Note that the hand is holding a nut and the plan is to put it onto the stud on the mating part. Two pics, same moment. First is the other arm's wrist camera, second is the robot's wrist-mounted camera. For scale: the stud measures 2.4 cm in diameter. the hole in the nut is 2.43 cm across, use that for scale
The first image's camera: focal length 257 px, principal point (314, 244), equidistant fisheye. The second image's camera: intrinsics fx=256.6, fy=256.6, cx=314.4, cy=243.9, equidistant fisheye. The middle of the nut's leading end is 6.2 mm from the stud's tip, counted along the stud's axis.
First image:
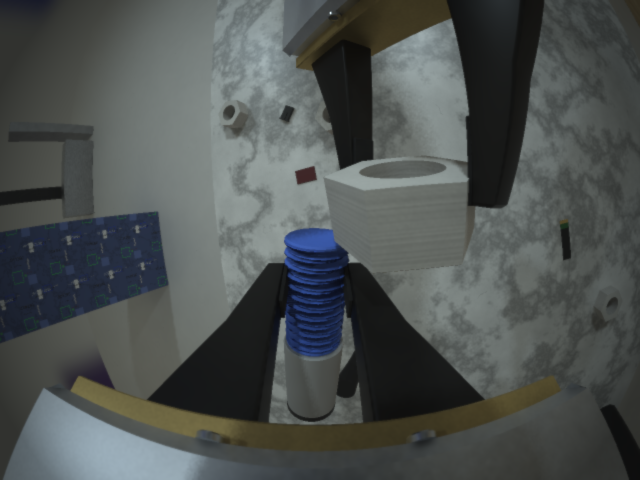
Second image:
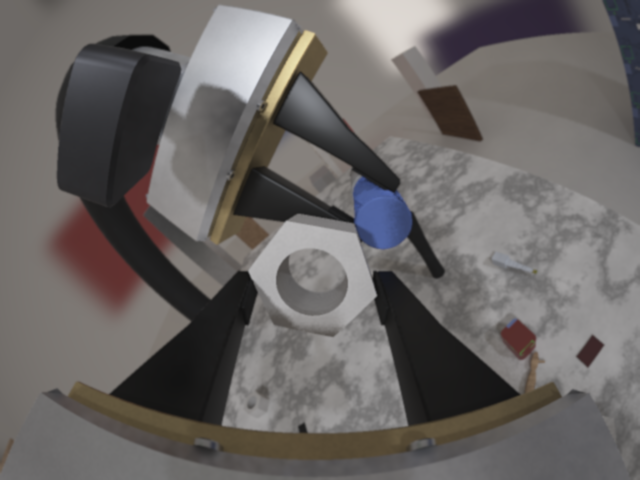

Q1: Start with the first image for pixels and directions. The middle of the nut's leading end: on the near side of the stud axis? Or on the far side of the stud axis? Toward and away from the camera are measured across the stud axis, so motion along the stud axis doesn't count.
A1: near side
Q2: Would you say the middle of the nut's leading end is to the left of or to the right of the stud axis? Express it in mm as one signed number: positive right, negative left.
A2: 29
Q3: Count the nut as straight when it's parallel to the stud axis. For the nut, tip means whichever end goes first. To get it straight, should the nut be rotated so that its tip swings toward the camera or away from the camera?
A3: Toward the camera
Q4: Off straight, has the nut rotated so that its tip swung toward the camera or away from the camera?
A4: Away from the camera
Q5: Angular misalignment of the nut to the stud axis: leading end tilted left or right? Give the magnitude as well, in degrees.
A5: right, 11 degrees
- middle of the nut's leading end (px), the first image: (406, 235)
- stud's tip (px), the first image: (317, 236)
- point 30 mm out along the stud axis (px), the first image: (320, 149)
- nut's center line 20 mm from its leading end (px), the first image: (402, 169)
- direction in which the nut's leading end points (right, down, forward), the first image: [0.18, 0.88, 0.43]
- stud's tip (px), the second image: (384, 224)
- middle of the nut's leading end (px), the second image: (318, 264)
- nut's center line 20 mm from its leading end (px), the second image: (311, 283)
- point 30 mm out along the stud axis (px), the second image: (396, 264)
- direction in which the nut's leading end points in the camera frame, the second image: [0.12, -0.23, 0.97]
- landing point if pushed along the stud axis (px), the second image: (319, 257)
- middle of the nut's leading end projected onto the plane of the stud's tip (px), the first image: (403, 254)
